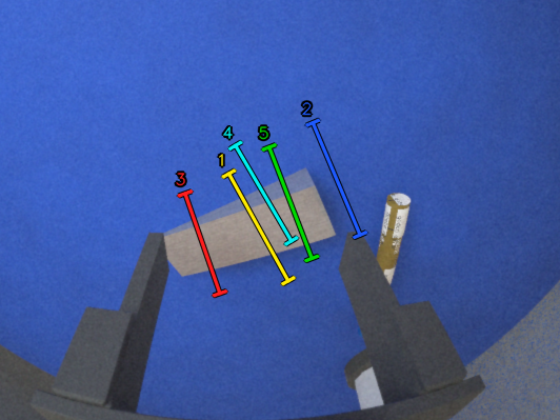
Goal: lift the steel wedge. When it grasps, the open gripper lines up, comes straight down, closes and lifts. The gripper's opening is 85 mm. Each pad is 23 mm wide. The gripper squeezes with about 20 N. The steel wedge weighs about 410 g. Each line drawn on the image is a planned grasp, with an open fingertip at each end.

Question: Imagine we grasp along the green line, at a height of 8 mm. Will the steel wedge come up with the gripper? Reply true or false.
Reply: true
